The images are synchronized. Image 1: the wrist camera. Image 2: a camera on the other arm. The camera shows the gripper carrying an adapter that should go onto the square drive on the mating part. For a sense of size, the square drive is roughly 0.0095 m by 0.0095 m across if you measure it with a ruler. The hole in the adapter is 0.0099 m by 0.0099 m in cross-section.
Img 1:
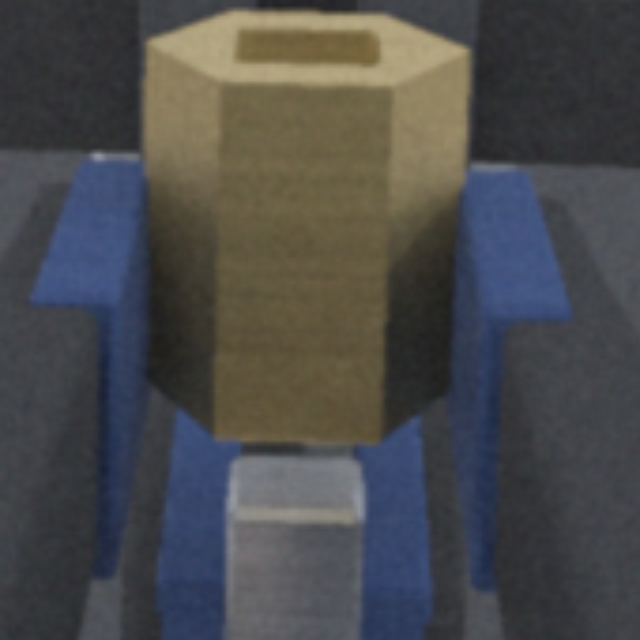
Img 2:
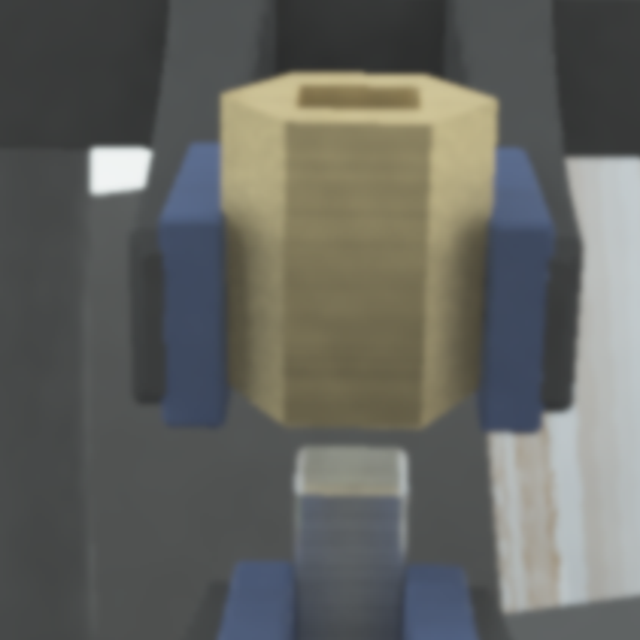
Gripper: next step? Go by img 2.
It's lined up and straight, so slide it straight on.
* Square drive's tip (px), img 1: (296, 482)
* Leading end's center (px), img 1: (298, 386)
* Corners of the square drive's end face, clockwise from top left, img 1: (240, 455), (353, 459), (354, 510), (236, 507)
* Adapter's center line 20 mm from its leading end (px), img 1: (305, 115)
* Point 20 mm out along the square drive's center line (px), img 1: (303, 216)
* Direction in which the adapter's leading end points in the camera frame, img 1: [-0.02, 0.98, 0.20]
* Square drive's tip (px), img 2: (351, 465)
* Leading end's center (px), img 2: (353, 386)
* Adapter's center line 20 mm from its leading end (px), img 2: (357, 156)
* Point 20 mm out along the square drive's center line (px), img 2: (356, 243)
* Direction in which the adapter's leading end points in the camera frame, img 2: [-0.01, 0.94, 0.35]
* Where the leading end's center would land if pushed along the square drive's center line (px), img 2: (351, 465)
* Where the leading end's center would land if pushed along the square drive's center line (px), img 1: (296, 482)
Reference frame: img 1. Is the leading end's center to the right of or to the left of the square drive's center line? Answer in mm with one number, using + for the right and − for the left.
0.0
